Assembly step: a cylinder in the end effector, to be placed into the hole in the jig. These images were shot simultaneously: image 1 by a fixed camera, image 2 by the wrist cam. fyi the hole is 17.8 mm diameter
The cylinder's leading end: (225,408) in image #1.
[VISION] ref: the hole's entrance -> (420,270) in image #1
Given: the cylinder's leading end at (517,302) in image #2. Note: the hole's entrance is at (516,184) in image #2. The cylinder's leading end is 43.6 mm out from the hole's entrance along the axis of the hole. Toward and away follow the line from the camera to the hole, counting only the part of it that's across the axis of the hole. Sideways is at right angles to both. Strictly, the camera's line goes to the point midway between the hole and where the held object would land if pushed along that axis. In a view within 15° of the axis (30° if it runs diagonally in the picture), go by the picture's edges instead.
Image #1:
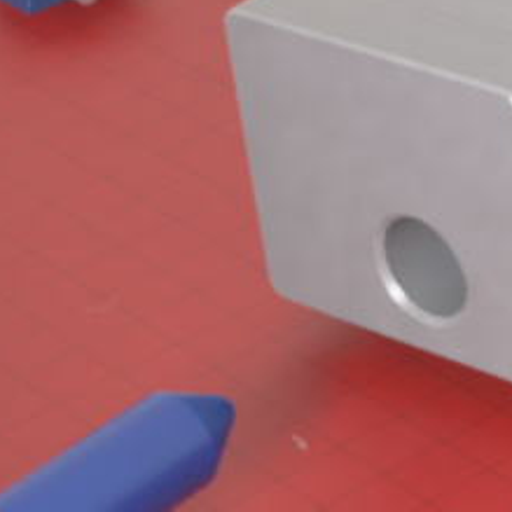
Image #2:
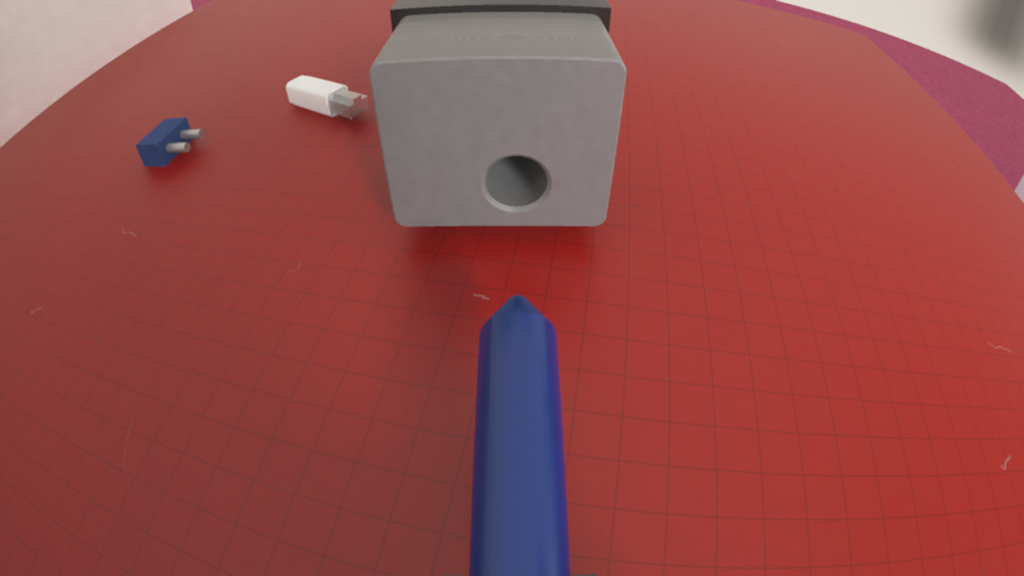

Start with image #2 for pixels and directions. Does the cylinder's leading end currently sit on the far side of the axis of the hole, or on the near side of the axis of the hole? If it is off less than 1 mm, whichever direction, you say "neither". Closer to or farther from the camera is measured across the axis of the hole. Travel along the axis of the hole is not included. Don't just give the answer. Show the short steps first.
Image #2: tip at (517,302), hole at (516,184)
Image #1: tip at (225,408), hole at (420,270)
Let g be the gap along the axis, d the offset away from image #2's camera, and s the offset to the right in image #2
s ≈ 0.0 mm
In image #2 it looks 25.7 mm out along the axis: 0.58 g + 0.82 d = 25.7
In image #1 it looks 0.5 mm across the axis (down is positive): 0.79 d + 0.61 s = 0.5
Solving: g = 43.4 mm, d = 0.6 mm
Answer: neither
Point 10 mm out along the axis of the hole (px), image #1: (377,300)
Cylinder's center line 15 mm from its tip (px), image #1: (152,457)
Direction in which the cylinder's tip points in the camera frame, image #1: [0.62, -0.37, 0.69]
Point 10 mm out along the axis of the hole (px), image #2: (516,206)
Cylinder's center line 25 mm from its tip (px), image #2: (518,400)
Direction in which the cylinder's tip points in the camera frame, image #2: [0.00, -0.73, 0.68]
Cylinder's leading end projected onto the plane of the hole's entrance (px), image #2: (516,186)
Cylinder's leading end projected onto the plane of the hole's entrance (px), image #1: (420,274)
